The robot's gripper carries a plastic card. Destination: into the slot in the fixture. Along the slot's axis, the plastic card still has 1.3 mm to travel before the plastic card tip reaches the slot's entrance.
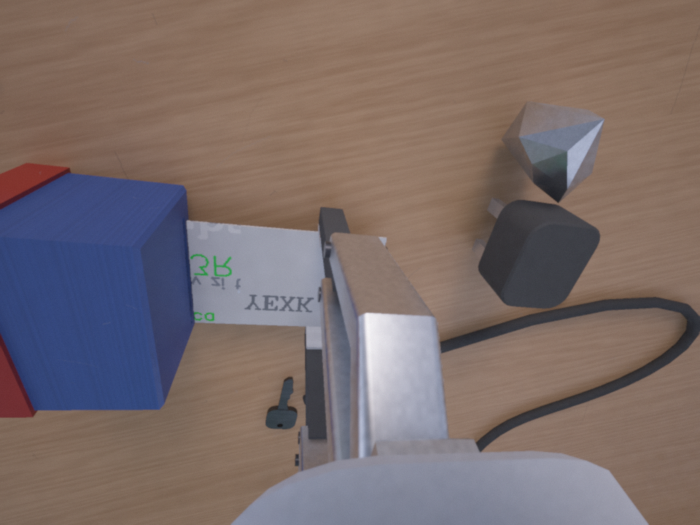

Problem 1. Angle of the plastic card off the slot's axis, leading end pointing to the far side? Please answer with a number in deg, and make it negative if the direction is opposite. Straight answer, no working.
0
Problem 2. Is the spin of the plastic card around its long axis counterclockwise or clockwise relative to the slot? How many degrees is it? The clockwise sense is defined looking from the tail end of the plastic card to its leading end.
0°
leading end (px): (190, 275)
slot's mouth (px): (188, 275)
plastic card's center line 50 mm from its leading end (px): (302, 282)
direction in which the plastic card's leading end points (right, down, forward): [-0.98, -0.07, -0.18]
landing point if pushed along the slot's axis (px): (187, 275)
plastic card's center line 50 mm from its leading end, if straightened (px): (302, 282)
